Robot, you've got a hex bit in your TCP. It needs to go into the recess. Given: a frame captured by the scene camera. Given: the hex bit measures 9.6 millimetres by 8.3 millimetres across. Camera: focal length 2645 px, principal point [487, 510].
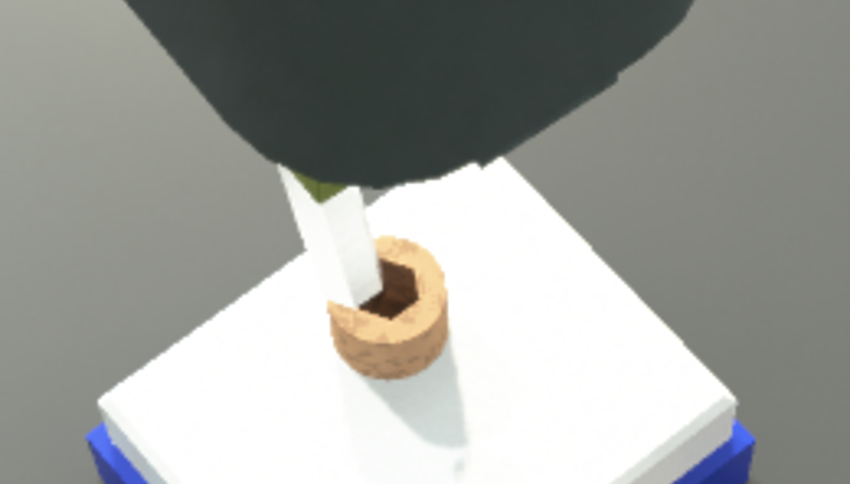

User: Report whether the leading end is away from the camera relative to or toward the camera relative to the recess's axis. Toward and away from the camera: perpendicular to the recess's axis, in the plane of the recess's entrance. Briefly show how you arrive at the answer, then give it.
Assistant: Leading end at [351, 279], recess at [386, 289]
Gap along the axis ≈ 9.1 mm
Pushed straight in, it lands at [355, 310]
Its miss has a component of 18.1 px toward the camera
Scale that way ≈ 6.19 px/mm
Offset = 18.1 / 6.19 = 2.9 mm
Final answer: Toward

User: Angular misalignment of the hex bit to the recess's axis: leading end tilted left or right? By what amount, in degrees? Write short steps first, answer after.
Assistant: Leading end at [351, 279]
20 mm back along its center line: [331, 214]
If it were straight, that would be at [342, 206]
The difference has a component of 12.3 px left
At about 7.58 px/mm, that's 12.3 / 7.58 = 1.6 mm
Its rear end leans asin(1.6 / 20) = 5° that way, so its leading end points right
Final answer: Right, 5°

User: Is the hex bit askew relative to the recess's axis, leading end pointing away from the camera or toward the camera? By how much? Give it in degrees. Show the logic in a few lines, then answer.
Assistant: If it were straight, the hex bit would be seen about 29° from end-on
It's seen about 26° from end-on
Its rear end leans 29 - 26 = 3° toward the camera, so its leading end points away from the camera
Final answer: Away, 3°
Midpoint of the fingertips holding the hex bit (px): [308, 112]
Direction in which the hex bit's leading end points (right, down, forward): [0.09, 0.34, 0.93]
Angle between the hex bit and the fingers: 6°
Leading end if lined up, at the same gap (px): [383, 257]
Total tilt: 6°
